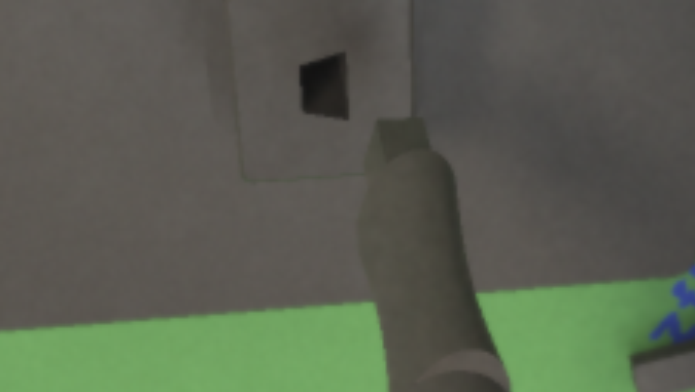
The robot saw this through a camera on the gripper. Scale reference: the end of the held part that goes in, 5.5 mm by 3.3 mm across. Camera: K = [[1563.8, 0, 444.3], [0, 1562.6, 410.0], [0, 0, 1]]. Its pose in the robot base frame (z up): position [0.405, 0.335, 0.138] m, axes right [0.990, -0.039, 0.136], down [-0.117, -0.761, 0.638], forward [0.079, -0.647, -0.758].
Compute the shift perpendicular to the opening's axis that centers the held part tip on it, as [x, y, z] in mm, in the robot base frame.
[-4.1, 0.2, 0.0]
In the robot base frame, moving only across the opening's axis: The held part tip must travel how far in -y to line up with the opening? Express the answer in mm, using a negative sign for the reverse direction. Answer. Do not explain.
-0.2
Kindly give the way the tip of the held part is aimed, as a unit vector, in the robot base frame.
[0.00, -0.01, -1.00]
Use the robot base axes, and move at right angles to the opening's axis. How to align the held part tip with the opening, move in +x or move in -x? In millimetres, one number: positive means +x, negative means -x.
-4.1
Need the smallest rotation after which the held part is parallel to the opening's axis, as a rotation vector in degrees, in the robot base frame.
[1, 0, 0]
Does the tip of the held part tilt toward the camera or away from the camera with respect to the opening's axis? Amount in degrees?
Away, 0.6°
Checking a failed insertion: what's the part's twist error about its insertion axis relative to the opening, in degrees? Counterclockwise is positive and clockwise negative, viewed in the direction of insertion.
-17.2°
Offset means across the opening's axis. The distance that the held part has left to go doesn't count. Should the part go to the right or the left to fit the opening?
It should go to the left.
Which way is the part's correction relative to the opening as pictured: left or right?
Left
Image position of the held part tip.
[390, 144]
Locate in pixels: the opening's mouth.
[324, 87]
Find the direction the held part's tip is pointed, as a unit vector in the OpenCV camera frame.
[-0.13, -0.63, 0.77]
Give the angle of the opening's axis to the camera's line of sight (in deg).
28.4°
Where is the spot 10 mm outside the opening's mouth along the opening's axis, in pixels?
[334, 154]
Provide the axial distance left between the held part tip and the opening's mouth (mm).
9.1 mm
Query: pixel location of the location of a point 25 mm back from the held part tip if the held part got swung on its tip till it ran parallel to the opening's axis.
[435, 354]
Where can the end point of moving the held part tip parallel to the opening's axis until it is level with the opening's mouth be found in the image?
[377, 84]
